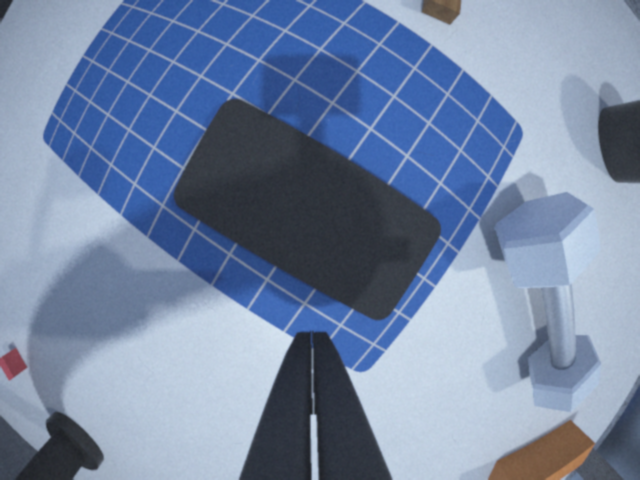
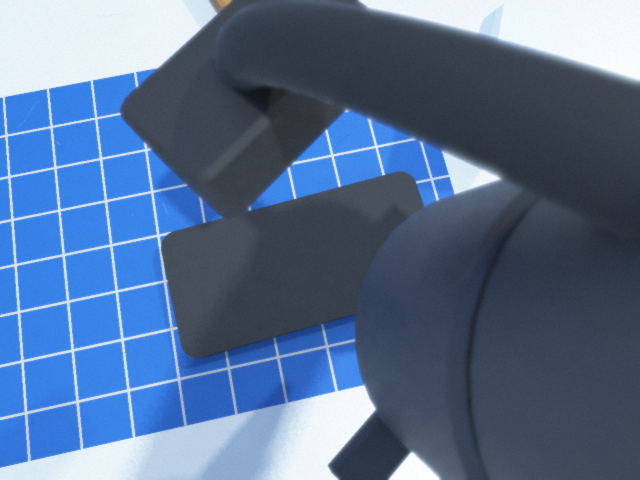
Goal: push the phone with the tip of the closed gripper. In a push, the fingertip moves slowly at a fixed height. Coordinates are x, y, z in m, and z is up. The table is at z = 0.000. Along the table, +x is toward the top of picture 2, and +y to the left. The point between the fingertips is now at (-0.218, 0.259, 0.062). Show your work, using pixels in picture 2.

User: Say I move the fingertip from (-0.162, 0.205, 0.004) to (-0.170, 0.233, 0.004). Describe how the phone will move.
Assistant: Center of mass: (303, 261)
Path: (456, 218) to (409, 231)
Looking along the push, its line passes 0.001 m right of the center of mass.
That leaves almost no lever to turn it.
Answer: It slides along with almost no turn.
